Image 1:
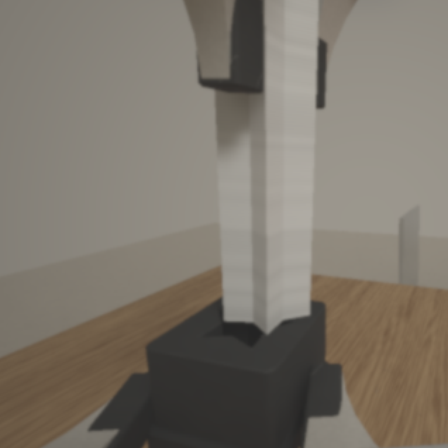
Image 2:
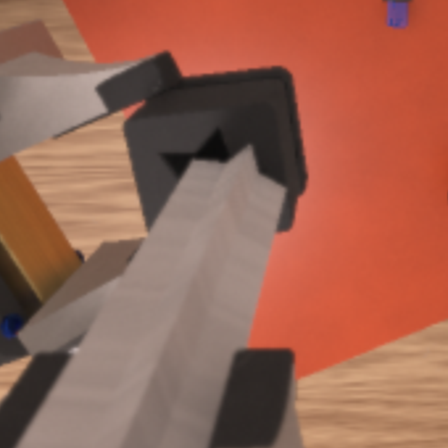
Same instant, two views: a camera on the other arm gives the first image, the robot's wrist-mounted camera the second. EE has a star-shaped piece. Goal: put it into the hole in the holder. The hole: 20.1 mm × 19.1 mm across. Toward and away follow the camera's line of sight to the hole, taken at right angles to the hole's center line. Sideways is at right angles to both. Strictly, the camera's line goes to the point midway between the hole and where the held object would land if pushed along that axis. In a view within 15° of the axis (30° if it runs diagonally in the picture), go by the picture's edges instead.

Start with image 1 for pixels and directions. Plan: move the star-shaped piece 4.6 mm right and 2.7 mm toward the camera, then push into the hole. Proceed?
Not yet. That move goes the wrong way. Swing the star-shaped piece's tail end 2 degrees away from the camera, pivoting on its tip. Roll it 9 degrees counterclockwise, as seen from its tail end. Shift the star-shaped piece 4.6 mm left and 2.7 mm toward the camera. Then slide it straight in.
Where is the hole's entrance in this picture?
[248, 321]
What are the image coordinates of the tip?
[268, 311]
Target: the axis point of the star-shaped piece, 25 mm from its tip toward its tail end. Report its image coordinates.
[268, 209]
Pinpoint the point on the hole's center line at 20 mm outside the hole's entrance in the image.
[244, 236]
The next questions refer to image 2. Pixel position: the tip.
[235, 187]
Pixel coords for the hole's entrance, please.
[210, 177]
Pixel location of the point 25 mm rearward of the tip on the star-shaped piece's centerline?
[205, 261]
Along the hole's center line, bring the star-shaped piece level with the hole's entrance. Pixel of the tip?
[236, 186]
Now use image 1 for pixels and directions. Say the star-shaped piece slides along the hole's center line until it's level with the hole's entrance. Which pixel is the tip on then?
[268, 313]
